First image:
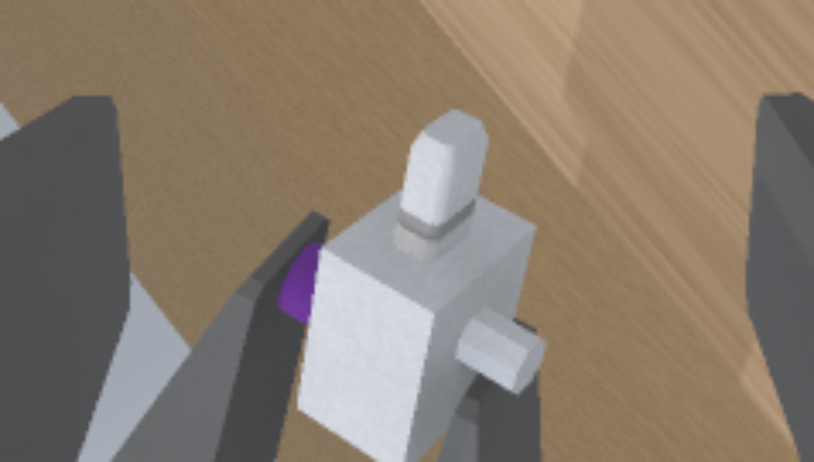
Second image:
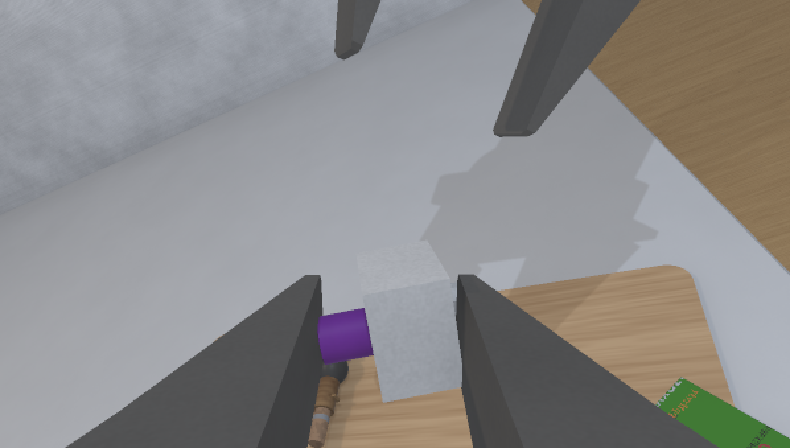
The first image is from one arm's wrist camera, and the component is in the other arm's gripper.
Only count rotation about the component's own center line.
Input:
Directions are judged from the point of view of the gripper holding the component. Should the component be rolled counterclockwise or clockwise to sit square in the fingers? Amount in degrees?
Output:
9° clockwise
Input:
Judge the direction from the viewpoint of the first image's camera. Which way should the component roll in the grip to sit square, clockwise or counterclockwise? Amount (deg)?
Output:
9° counterclockwise
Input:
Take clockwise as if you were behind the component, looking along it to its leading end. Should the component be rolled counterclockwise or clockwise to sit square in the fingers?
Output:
clockwise
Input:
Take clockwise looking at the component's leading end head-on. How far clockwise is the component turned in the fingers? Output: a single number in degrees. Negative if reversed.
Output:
9
